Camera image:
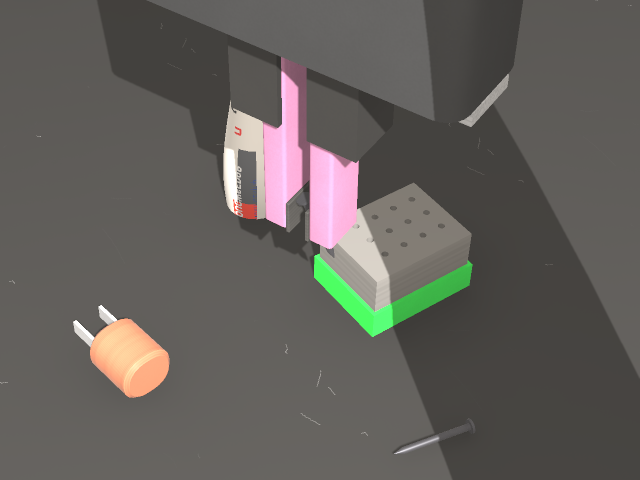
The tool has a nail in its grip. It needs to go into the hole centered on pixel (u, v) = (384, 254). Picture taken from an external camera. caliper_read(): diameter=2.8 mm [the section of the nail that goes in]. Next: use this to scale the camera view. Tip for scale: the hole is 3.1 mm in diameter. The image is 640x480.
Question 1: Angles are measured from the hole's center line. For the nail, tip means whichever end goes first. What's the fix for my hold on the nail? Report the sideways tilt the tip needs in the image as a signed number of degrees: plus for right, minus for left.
-21°
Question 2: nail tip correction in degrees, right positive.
-21
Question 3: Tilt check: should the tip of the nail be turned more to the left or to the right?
left
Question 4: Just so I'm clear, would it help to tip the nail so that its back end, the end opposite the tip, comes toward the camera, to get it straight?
No
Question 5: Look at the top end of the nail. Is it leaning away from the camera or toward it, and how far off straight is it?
Toward the camera, 3 degrees
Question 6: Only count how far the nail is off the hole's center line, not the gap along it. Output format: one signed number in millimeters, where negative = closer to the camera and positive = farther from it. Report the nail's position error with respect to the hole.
-30.1
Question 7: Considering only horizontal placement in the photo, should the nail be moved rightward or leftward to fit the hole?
It should be moved rightward.
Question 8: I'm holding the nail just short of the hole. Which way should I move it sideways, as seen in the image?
Right.
